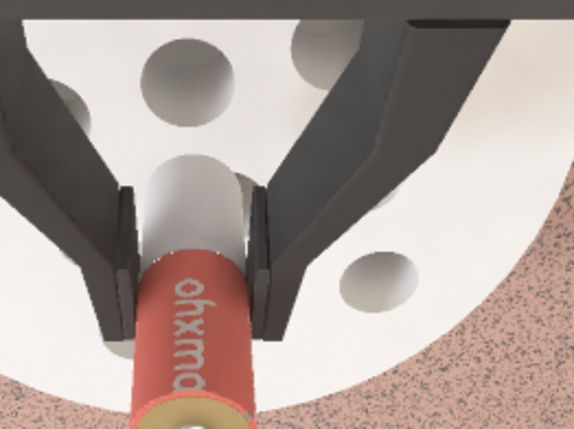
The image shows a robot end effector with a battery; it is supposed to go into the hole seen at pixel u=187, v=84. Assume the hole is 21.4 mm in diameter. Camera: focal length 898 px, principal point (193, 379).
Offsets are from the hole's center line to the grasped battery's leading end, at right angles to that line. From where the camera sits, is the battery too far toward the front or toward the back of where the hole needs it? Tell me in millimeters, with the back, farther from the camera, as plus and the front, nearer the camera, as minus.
+13.9 mm
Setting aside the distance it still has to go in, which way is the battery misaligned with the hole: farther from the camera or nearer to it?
Farther
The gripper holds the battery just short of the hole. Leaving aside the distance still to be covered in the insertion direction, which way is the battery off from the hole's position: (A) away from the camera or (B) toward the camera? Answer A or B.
A
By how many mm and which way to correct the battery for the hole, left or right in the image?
1.3 mm left
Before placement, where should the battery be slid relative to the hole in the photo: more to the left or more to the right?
It should be slid more to the left.
